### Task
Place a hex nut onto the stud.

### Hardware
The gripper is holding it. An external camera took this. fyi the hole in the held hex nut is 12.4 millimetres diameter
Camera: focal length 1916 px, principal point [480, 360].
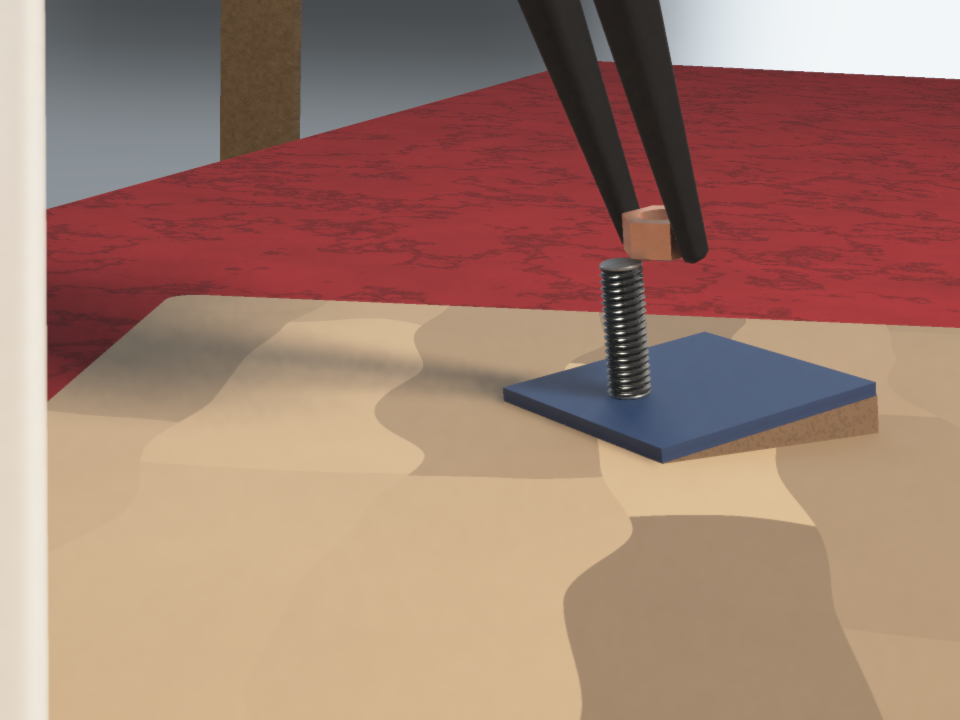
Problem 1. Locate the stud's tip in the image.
[620, 262]
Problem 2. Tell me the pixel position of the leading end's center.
[662, 251]
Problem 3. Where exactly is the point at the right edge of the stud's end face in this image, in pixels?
[642, 261]
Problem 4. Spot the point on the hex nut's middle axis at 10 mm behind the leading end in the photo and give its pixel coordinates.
[661, 215]
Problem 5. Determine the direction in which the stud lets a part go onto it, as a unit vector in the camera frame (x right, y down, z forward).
[0.09, 0.95, 0.29]
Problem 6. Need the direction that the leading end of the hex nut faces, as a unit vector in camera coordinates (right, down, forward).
[0.08, 0.95, 0.30]
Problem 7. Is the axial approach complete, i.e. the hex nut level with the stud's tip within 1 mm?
Yes
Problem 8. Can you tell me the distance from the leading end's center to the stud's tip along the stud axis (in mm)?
0.4 mm
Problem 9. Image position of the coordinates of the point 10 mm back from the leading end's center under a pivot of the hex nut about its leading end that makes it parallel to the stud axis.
[660, 215]
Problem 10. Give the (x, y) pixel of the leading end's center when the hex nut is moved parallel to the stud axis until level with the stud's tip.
[663, 252]
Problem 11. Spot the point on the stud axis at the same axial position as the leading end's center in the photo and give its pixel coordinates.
[620, 261]
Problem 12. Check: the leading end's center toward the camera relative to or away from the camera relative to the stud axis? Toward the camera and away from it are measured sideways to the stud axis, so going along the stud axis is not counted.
Away
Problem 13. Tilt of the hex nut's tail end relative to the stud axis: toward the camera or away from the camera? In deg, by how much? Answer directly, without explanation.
Toward, 1°
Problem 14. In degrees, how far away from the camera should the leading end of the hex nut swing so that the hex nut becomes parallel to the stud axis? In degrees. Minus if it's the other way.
-1
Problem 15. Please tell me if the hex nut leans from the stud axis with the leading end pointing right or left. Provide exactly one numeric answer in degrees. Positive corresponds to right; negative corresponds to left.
-1
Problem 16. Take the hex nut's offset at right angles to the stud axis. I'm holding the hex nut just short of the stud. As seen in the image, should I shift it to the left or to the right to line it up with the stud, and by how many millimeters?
To the left, 11.3 mm
